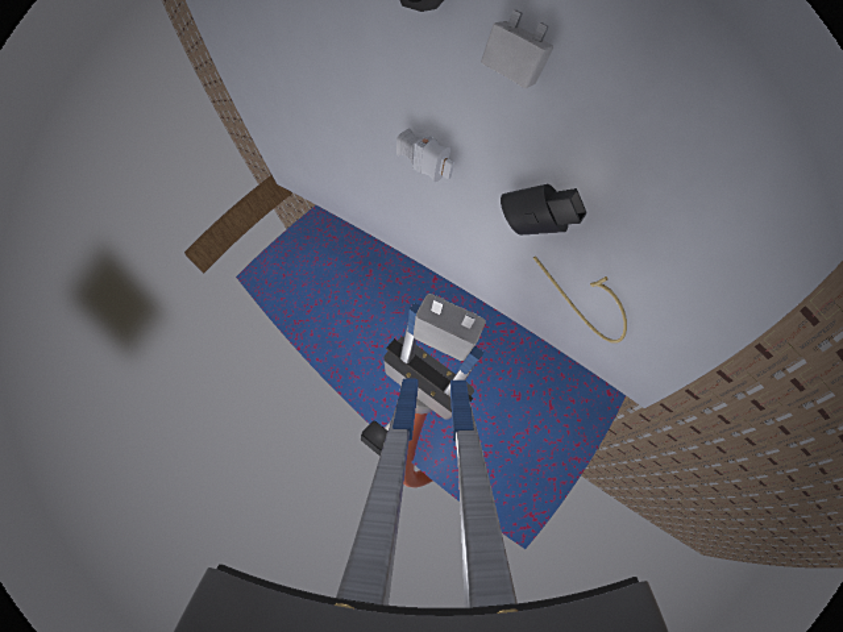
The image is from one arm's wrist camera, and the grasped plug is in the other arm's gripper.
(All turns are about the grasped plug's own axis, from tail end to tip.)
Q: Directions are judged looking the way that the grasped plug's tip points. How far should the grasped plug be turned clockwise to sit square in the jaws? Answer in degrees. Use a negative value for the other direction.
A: -12

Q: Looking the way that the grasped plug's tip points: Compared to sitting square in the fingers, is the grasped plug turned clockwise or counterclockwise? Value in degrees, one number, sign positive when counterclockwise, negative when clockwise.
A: -12

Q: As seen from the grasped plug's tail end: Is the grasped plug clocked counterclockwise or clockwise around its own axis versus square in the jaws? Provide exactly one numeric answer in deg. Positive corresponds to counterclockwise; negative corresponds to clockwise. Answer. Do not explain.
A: -12

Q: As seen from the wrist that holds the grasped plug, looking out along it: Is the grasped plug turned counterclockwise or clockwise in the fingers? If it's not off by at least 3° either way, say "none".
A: clockwise
